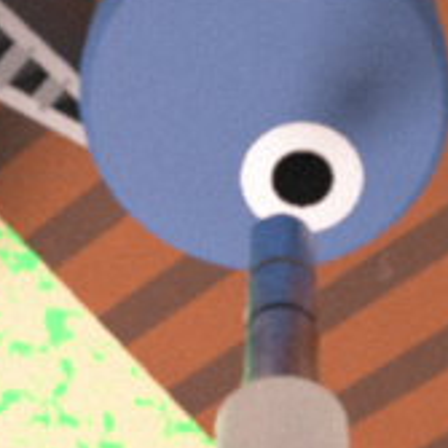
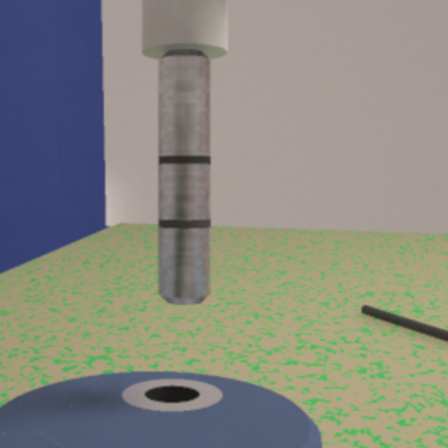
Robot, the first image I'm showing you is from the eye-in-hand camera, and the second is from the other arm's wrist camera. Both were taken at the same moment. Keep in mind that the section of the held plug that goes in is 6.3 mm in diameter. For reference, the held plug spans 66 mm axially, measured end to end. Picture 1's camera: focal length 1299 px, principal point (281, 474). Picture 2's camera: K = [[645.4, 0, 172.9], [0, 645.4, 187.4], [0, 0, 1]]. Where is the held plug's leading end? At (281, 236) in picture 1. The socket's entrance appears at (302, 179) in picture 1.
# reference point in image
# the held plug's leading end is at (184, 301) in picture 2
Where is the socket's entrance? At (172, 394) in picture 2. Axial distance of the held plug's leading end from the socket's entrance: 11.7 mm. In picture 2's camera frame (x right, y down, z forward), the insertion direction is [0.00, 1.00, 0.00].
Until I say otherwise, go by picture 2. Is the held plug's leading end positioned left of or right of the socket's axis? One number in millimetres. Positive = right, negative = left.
1.5

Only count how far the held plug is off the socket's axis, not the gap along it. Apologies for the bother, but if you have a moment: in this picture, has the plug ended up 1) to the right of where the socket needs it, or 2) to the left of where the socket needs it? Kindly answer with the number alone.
1

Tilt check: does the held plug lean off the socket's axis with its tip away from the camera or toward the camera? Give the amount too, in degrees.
0°

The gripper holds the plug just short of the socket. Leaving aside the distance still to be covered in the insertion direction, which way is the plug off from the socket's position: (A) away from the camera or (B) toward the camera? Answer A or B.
B

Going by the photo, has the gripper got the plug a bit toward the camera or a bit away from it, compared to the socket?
A bit toward the camera, 1.5 mm.
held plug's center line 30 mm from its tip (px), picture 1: (281, 429)
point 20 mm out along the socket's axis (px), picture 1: (304, 282)
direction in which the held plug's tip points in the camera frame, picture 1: [0.00, -0.65, 0.76]
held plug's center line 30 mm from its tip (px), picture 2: (184, 52)
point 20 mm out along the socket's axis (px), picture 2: (172, 231)
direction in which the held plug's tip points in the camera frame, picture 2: [0.00, 1.00, 0.00]
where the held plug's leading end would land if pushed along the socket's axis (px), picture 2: (184, 398)
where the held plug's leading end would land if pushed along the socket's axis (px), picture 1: (281, 179)

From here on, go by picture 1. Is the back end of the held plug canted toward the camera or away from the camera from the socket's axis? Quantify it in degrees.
0°
